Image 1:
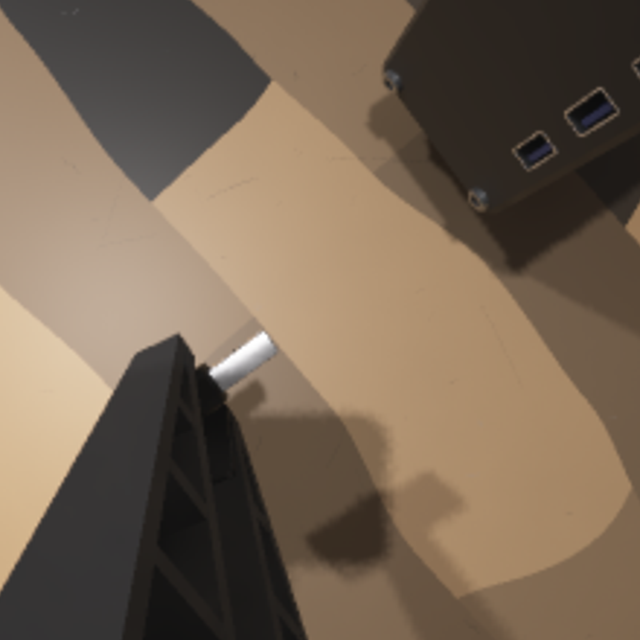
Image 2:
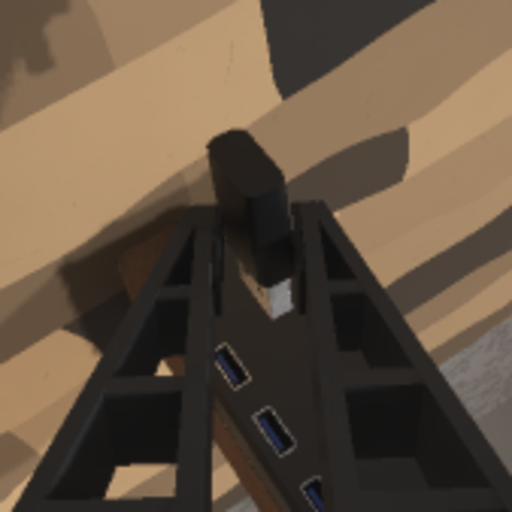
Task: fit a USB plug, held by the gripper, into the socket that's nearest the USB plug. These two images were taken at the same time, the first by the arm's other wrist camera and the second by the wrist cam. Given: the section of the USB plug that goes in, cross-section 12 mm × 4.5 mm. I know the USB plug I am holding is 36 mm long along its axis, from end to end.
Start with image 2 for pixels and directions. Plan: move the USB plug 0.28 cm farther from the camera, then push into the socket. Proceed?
No. That move goes the wrong way. Swing the USB plug's tail end 3 deg right and 6 deg closer to the camera, pivoting on its tip. Roll it 2 deg counterclockwise, as seen from its tail end. Move the USB plug 0.28 cm closer to the camera. Then guide it straight in.

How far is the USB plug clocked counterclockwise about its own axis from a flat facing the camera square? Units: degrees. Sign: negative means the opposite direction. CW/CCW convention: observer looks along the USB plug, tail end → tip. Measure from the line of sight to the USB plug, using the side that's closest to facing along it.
23

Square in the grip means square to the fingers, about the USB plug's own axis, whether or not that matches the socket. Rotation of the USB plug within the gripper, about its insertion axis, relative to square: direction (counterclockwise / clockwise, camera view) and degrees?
counterclockwise, 29°

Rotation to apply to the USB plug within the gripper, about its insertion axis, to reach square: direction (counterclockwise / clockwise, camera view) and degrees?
clockwise, 29°

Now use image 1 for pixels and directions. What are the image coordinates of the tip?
(270, 340)

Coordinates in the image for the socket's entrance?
(590, 113)

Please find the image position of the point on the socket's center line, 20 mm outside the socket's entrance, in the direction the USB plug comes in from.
(497, 182)

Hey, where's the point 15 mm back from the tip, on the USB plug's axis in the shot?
(202, 390)

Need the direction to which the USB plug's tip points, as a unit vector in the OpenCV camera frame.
[0.80, -0.59, -0.12]

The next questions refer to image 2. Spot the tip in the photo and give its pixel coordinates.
(266, 292)

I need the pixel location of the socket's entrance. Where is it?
(274, 431)

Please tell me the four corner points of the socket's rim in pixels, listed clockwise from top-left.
(253, 416), (269, 407), (296, 445), (280, 455)

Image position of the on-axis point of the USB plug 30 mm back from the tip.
(248, 187)

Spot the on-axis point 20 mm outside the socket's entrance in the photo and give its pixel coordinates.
(272, 401)

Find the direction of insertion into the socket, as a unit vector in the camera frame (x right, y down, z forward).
[0.06, 0.54, 0.84]

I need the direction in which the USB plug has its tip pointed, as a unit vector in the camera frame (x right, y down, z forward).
[0.12, 0.62, 0.78]

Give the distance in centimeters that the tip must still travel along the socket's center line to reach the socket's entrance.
6.78 cm

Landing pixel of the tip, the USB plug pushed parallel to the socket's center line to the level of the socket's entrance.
(274, 420)

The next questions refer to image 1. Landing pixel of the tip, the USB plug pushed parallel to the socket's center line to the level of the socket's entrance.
(578, 110)
